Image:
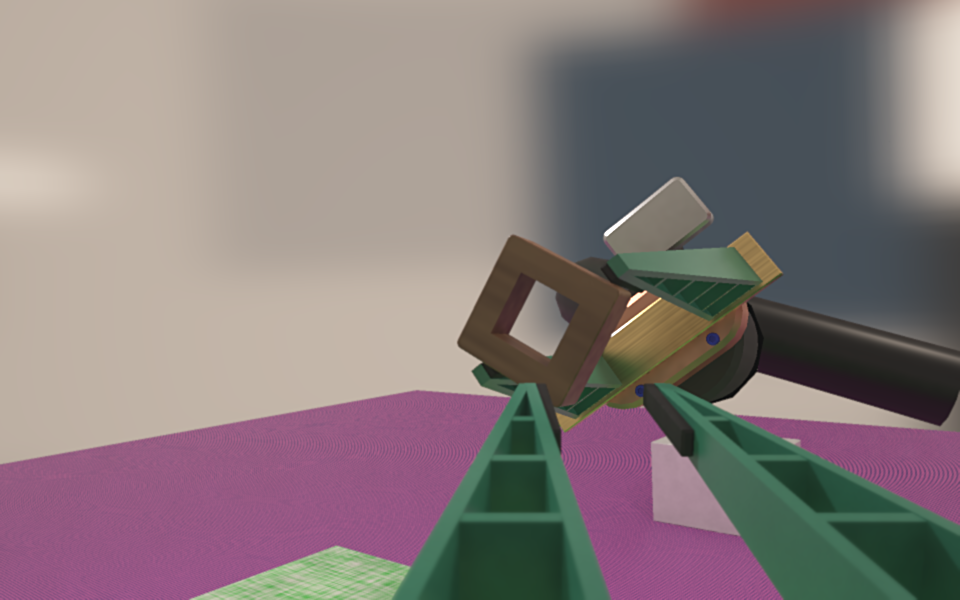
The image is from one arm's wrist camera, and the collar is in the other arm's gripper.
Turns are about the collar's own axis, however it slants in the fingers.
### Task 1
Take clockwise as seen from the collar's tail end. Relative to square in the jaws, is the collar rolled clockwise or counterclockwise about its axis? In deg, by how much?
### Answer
24.8° clockwise
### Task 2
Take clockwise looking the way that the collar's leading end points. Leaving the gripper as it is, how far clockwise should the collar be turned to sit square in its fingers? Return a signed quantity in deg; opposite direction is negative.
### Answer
-24.8
